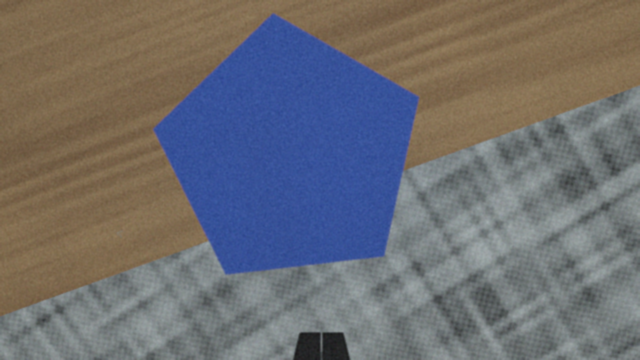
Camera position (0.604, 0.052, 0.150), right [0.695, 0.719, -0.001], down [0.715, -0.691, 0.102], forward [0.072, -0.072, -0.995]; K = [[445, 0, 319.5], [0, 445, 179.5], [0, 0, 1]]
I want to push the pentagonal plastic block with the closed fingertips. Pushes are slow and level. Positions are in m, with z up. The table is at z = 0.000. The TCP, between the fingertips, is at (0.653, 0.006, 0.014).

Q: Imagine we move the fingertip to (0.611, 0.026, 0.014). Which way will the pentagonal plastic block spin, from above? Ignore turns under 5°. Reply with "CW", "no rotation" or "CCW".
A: CW
